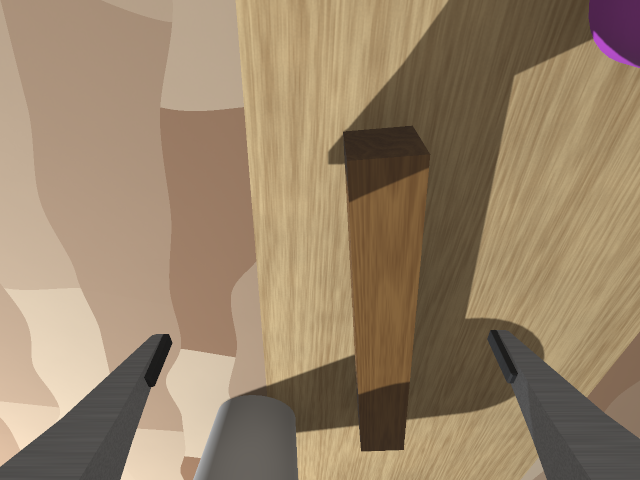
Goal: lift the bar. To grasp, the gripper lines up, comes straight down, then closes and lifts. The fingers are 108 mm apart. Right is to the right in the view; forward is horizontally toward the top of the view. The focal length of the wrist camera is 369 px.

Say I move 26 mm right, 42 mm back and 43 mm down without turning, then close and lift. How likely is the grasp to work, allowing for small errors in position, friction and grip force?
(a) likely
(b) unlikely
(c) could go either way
a

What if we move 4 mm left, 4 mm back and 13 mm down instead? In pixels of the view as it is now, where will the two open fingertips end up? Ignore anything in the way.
[175, 317] and [461, 313]
